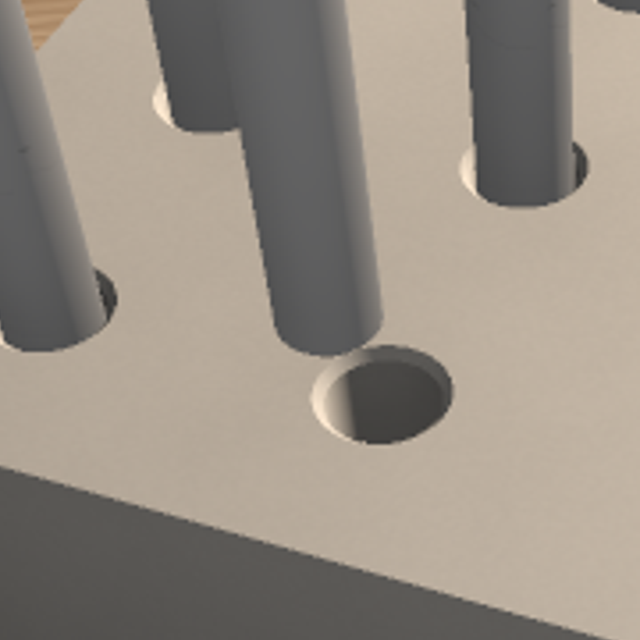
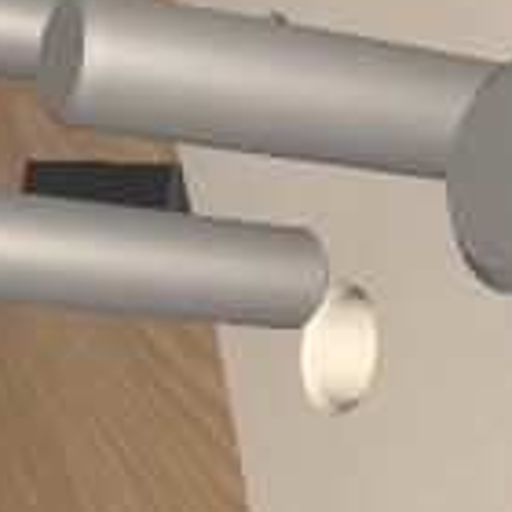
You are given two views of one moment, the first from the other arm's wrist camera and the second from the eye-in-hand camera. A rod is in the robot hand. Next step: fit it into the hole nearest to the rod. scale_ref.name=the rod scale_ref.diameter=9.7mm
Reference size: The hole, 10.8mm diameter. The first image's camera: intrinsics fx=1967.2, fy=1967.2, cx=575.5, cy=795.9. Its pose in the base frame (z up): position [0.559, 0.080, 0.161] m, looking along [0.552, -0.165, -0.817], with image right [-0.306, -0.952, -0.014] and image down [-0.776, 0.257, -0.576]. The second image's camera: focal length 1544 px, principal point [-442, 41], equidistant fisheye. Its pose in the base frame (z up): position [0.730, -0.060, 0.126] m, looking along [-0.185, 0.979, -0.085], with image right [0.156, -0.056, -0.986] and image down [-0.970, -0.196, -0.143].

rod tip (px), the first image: [330, 326]
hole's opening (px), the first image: [382, 393]
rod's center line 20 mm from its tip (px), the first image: [301, 136]
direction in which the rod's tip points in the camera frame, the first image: [0.01, 0.58, 0.82]
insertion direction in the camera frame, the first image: [0.01, 0.58, 0.82]
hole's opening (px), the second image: [337, 348]
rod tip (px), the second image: [304, 279]
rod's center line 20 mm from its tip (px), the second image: [124, 260]
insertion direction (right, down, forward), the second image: [0.99, 0.14, 0.08]
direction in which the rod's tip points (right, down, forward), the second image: [0.99, 0.14, 0.08]
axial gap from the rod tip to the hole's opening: 4.0 mm
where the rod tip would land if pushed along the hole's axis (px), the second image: [338, 283]
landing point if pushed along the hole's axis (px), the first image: [335, 360]
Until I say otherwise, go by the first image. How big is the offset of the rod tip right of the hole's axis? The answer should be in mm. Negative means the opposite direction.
-3.8
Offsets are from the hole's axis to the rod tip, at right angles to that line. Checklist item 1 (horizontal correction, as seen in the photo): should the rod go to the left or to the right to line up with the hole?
Right
